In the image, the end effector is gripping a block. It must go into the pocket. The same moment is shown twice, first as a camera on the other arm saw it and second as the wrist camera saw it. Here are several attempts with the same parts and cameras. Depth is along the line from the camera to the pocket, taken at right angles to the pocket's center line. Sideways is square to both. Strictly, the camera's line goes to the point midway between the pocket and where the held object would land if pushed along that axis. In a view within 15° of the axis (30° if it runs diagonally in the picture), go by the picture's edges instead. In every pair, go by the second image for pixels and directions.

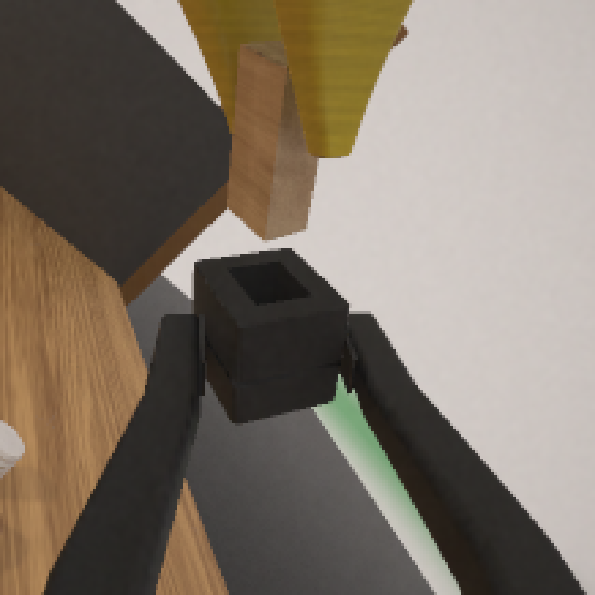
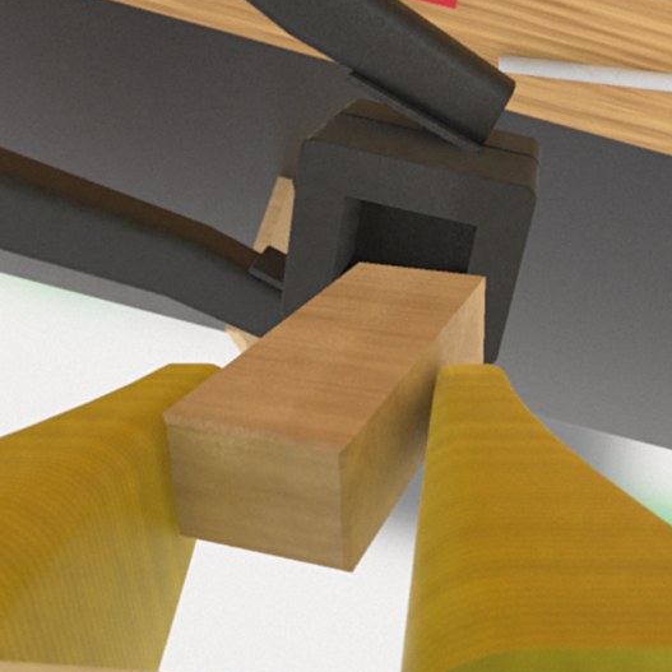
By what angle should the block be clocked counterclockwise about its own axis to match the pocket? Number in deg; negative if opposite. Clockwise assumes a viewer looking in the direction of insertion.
-11
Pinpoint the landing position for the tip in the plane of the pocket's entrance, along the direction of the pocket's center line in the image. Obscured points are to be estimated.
[437, 271]
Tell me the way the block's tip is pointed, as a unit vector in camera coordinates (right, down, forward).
[0.28, -0.33, 0.90]

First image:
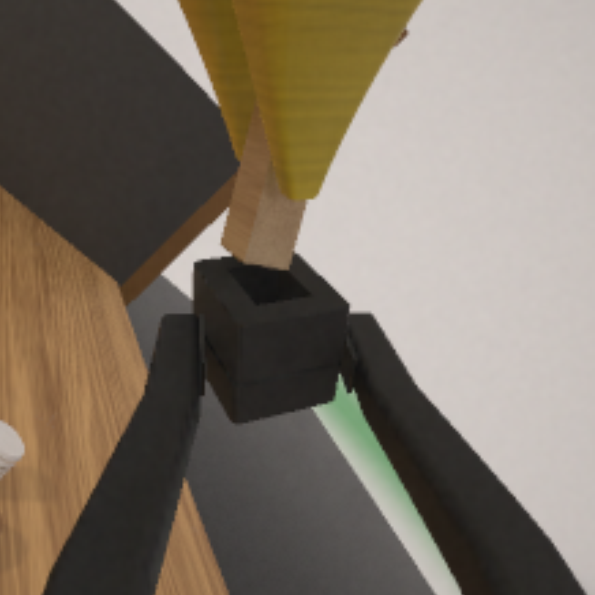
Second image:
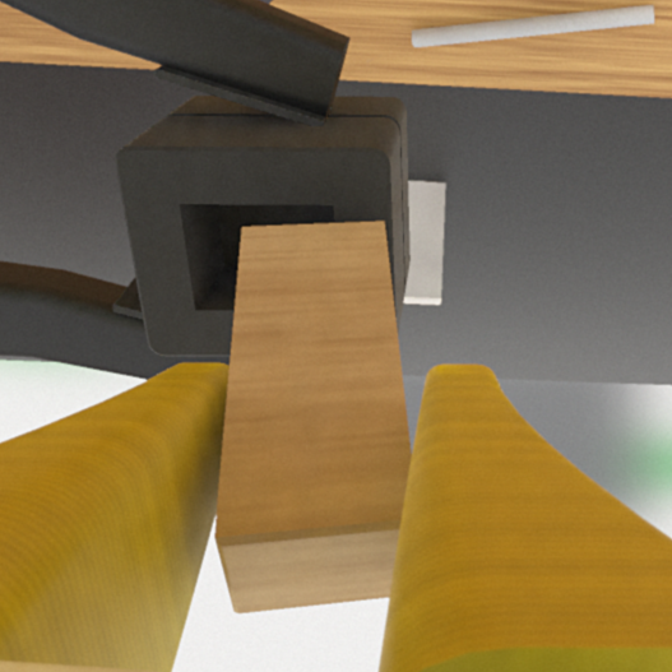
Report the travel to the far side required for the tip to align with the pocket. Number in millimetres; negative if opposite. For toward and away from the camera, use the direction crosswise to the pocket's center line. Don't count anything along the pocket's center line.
+4.2
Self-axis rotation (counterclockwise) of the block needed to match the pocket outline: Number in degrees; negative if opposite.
+2
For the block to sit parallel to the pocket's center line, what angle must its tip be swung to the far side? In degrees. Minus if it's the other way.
+11
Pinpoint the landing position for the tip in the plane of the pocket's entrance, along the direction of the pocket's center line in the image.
[321, 251]
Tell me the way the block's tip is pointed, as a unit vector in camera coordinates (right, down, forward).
[-0.15, -0.66, 0.73]

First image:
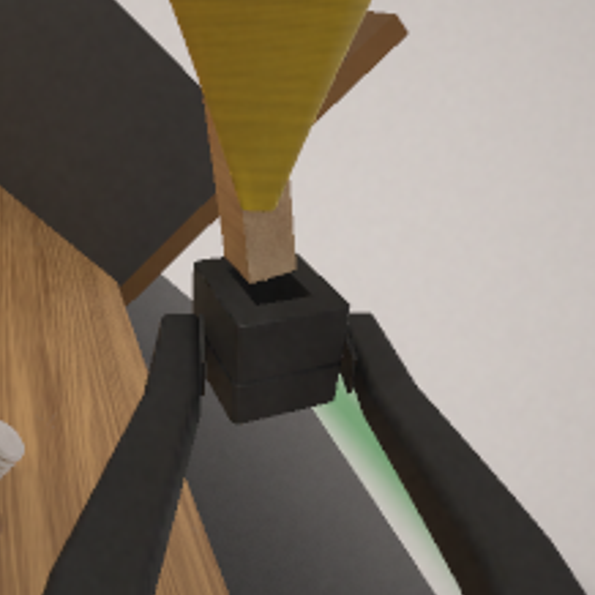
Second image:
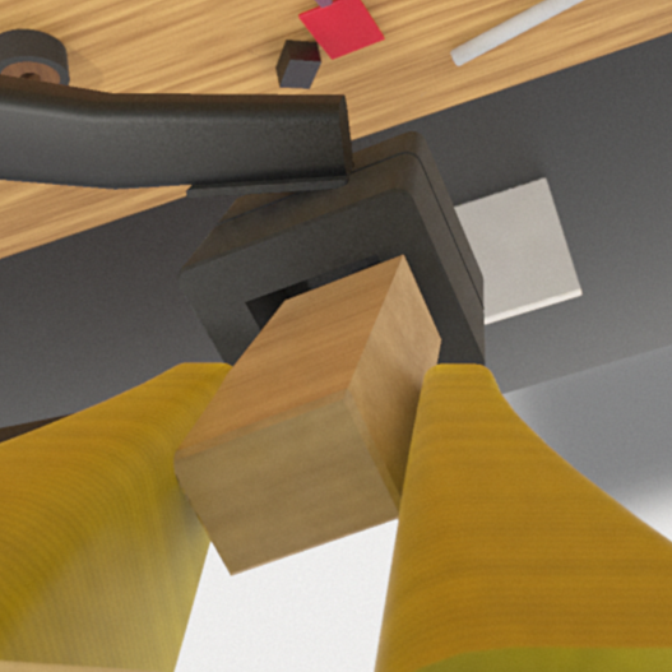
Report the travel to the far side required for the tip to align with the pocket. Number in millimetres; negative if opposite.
+3.2
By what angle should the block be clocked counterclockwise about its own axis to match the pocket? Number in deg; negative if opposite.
-1
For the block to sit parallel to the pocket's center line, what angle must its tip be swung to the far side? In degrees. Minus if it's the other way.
-7
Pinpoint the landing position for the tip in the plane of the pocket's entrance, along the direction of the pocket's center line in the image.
[366, 310]
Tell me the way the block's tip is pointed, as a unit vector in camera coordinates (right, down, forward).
[0.03, -0.29, 0.96]

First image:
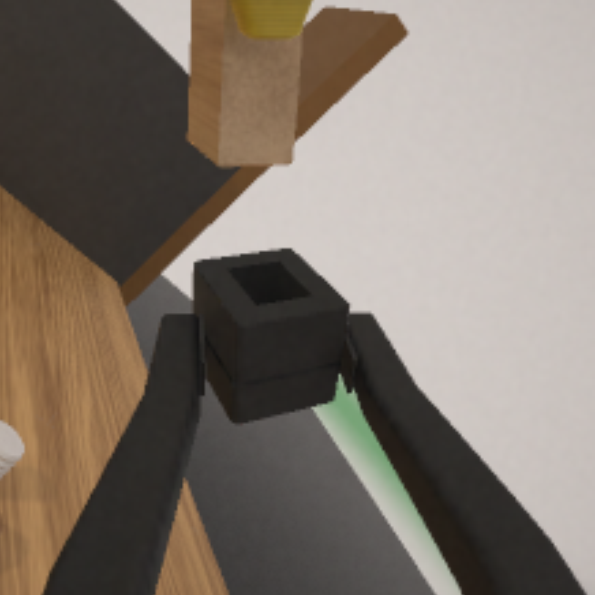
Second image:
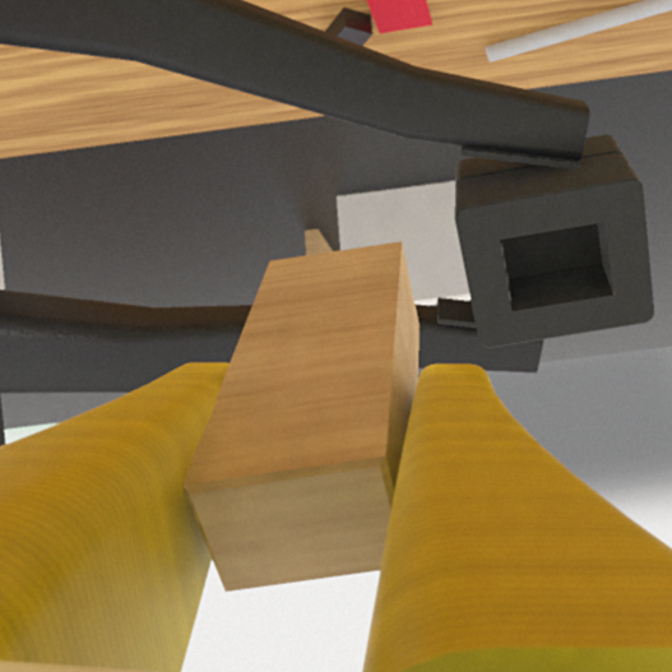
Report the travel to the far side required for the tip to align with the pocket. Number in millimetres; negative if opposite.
+15.2
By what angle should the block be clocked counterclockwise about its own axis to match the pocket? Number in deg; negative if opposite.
+2
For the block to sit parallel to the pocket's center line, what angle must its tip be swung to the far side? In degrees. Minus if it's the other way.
+2
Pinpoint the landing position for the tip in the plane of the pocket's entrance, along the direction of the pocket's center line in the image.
[377, 184]
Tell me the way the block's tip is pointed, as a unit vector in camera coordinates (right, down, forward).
[-0.04, -0.47, 0.88]
